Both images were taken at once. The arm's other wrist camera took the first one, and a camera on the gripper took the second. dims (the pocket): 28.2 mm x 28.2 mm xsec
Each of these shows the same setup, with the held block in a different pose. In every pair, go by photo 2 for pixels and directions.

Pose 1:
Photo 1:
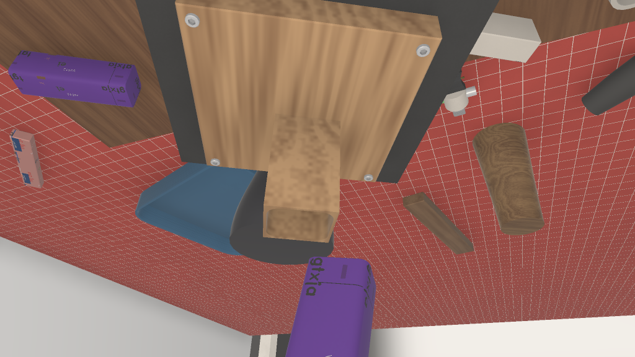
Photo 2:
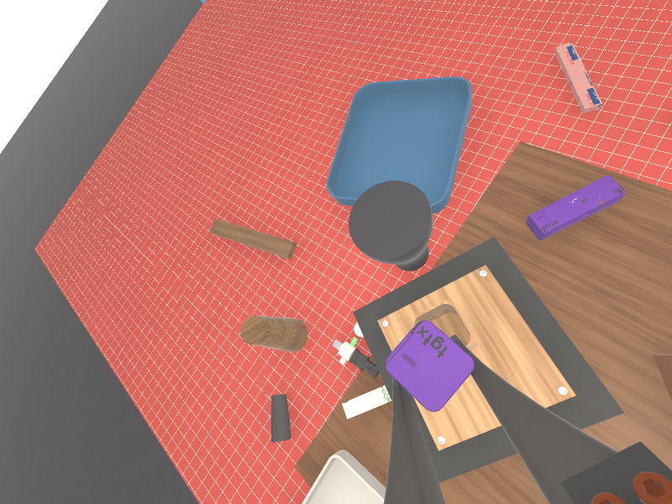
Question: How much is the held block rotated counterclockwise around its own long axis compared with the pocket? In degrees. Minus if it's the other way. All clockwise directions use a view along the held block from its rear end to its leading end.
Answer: 22
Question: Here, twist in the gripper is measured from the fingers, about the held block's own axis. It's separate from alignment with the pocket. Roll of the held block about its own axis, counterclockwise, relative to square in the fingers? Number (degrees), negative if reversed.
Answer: 14
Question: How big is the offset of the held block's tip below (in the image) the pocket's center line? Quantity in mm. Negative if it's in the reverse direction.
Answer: 15.7
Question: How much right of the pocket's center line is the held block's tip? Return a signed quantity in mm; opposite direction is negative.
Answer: -12.8
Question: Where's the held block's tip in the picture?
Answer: (416, 356)

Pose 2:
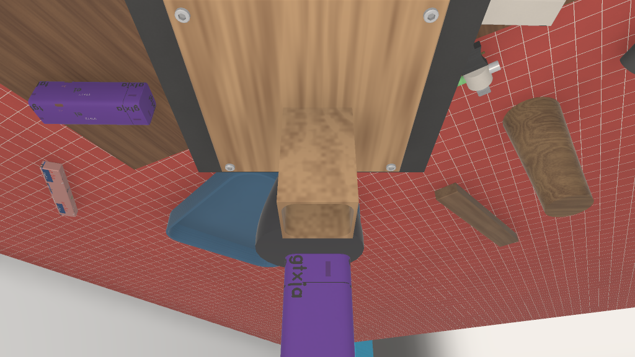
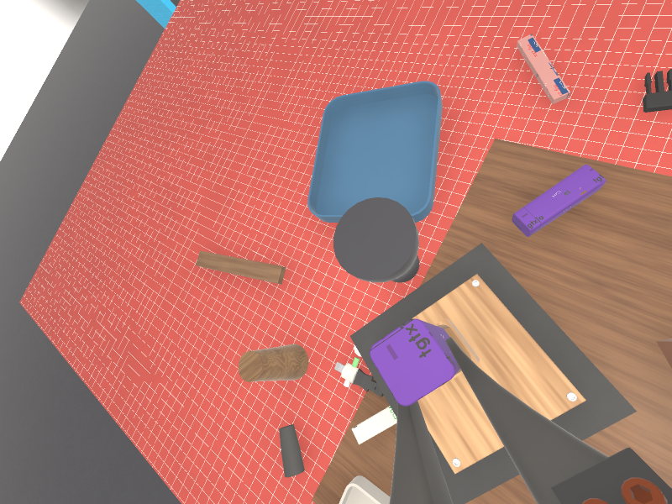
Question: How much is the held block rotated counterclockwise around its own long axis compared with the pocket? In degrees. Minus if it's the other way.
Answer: 0
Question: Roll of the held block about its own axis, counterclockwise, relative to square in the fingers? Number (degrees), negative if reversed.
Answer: 0
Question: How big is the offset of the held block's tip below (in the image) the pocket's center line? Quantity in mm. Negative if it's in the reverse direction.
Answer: 0.0
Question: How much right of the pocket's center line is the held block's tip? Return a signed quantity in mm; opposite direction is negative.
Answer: 0.0
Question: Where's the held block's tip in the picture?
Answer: (436, 354)

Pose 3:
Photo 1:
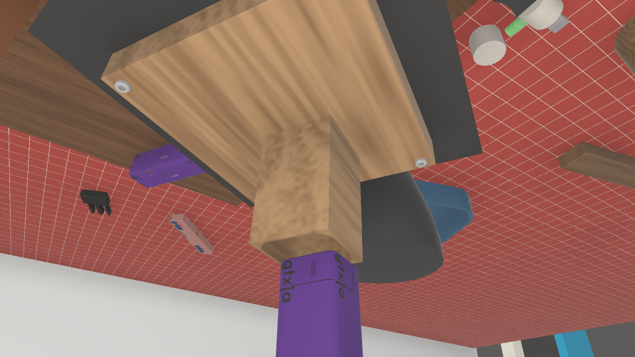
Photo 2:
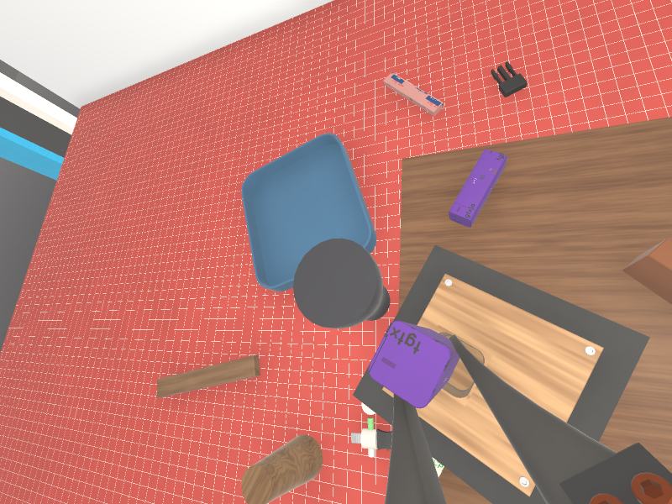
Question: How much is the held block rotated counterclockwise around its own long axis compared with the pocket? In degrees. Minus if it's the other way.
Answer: 2
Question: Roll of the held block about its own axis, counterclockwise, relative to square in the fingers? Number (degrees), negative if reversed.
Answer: 28
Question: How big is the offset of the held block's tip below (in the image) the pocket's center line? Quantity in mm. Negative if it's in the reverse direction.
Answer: -4.5
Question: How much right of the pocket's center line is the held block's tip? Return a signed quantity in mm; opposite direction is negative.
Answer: -7.9
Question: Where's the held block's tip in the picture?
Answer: (435, 355)

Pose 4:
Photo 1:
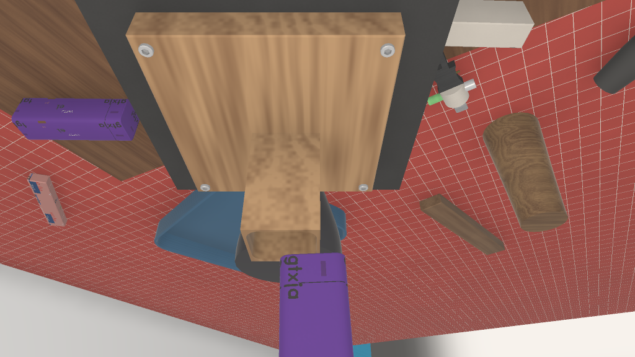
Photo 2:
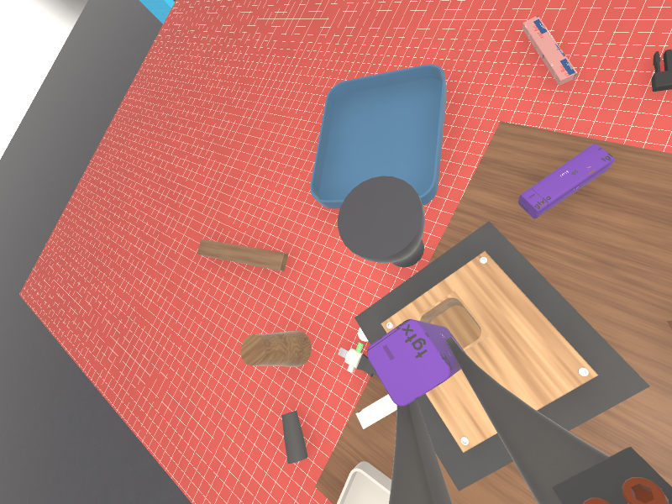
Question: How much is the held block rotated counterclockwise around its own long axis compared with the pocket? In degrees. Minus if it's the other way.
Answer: 0
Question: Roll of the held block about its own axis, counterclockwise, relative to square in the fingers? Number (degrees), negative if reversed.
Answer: 0
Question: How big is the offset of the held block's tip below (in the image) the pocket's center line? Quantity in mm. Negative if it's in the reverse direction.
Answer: 15.1
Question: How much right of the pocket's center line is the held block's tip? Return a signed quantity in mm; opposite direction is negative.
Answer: -5.3
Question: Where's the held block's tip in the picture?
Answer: (439, 353)

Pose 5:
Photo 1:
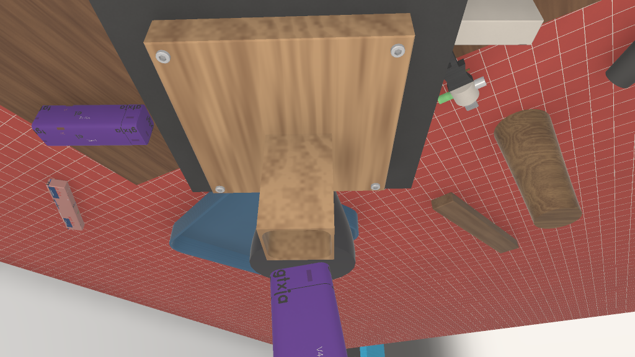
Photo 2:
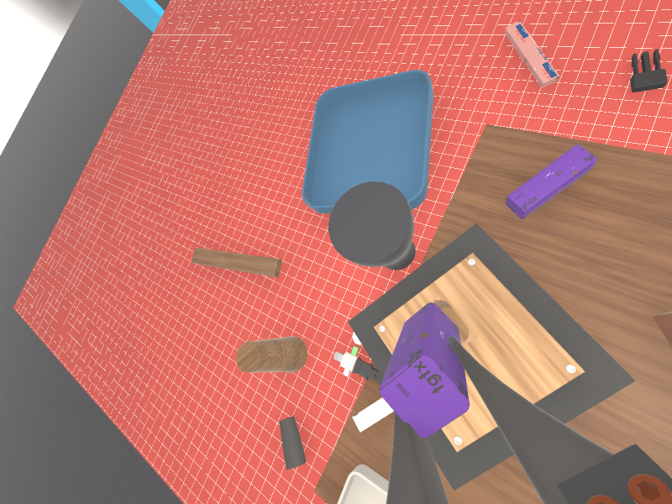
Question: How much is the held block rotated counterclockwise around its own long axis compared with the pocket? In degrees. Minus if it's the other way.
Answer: 3
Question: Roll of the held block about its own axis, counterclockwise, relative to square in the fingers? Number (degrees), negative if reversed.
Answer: 6
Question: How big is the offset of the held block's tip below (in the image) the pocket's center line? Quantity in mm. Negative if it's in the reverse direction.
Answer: 0.5
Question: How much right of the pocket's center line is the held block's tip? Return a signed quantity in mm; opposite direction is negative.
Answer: -2.3
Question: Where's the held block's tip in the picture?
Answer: (430, 328)
